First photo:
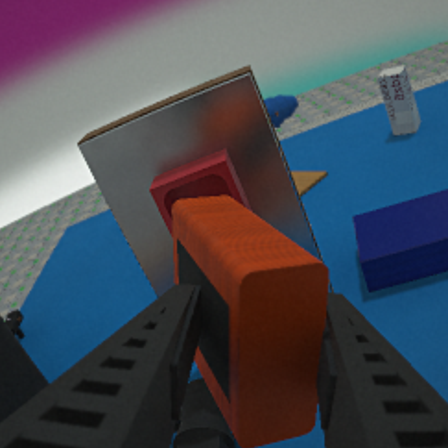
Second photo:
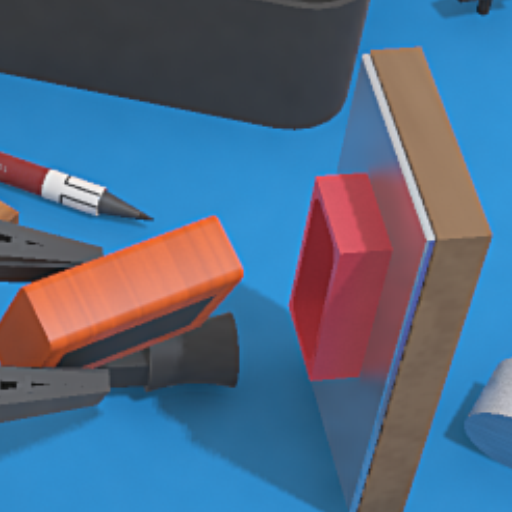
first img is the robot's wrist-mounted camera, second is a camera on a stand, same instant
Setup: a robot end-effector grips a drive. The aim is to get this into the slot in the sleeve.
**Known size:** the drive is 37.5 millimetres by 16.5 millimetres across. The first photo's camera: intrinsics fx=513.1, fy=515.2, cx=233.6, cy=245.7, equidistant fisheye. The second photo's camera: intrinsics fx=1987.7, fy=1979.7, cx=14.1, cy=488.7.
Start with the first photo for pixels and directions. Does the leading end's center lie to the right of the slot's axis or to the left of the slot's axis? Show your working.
Leading end at (204, 266), slot at (215, 239)
Gap along the axis ≈ 27.3 mm
Pushed straight in, it lands at (208, 223)
Its miss has a component of 8.6 px to the left
Scale that way ≈ 3.18 px/mm
Offset = 8.6 / 3.18 = 2.7 mm
=> left
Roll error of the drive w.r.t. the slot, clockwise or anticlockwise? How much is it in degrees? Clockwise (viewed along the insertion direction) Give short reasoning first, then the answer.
Across its leading end, its midline runs from (174, 270) to (233, 262)
Matched to the slot, that would run from (177, 281) to (231, 251)
So it's rolled about 23° clockwise
=> clockwise, 23°
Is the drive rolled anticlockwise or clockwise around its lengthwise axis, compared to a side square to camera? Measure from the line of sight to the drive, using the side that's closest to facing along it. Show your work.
Across its leading end, its midline runs from (174, 270) to (233, 262)
Square to the camera, that would run from (180, 285) to (228, 246)
So it's rolled about 34° clockwise
=> clockwise
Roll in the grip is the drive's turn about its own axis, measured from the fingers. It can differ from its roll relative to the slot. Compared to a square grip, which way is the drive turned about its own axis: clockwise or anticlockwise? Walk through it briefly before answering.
Across its leading end, its midline runs from (174, 270) to (233, 262)
Square in the fingers, that would run from (174, 268) to (233, 263)
So it's rolled about 2° anticlockwise
=> anticlockwise
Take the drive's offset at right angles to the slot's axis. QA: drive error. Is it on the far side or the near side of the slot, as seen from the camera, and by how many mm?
Near side, 5.5 mm
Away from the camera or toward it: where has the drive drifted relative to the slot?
Toward it
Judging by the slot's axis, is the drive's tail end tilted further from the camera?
no
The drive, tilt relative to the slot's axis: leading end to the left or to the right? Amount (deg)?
left, 18°
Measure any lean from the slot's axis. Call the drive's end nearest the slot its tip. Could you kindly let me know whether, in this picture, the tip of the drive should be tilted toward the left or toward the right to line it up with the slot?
The tip should be tilted toward the right.
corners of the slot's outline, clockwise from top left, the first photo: (159, 194), (221, 170), (268, 281), (211, 300)
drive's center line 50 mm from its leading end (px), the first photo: (280, 362)
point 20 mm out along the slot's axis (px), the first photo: (214, 271)
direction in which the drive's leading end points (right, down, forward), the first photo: [-0.33, -0.31, 0.89]
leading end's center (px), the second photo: (205, 272)
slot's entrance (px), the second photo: (312, 281)
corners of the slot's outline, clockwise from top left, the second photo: (316, 190), (336, 253), (309, 367), (291, 306)
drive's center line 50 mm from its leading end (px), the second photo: (21, 343)
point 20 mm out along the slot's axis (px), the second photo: (232, 287)
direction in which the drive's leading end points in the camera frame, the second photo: [0.88, -0.36, 0.30]
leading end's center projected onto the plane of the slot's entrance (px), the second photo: (316, 264)
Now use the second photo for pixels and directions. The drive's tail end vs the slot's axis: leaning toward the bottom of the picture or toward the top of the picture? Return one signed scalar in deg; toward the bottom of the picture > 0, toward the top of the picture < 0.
15
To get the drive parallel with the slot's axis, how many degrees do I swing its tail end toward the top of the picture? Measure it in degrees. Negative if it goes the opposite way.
15
